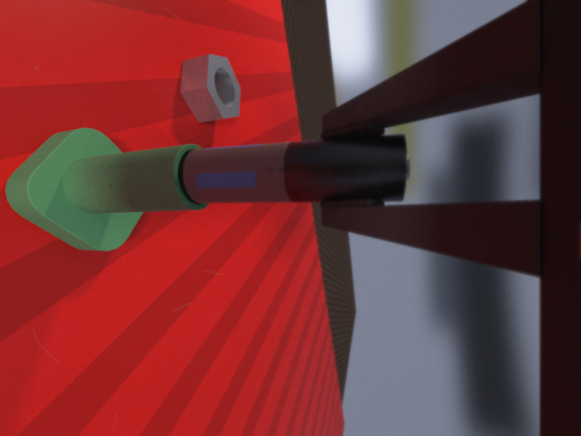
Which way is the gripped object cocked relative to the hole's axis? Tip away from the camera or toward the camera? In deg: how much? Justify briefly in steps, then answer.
If it were straight, the gripped object would be seen about 52° from end-on
It's seen about 55° from end-on
Its back end leans 55 - 52 = 3° away from the camera, so its tip points toward the camera
Answer: Toward, 3 deg
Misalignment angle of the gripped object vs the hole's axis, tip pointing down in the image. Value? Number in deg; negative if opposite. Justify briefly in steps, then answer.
Tip at (199, 176)
50 mm back along its center line: (348, 170)
If it were straight, that would be at (347, 164)
The difference has a component of 6.0 px down in the image
At about 3.56 px/mm, that's 6.0 / 3.56 = 1.7 mm
Its back end leans asin(1.7 / 50) = 2° that way, so its tip points up in the image
Answer: -2
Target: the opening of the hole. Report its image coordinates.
(197, 177)
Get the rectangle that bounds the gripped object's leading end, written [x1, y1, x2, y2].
[181, 149, 214, 203]
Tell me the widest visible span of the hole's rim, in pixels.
56 px
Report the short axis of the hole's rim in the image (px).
36 px
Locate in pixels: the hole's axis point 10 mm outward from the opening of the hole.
(222, 175)
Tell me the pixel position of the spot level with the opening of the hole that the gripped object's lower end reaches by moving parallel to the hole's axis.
(198, 176)
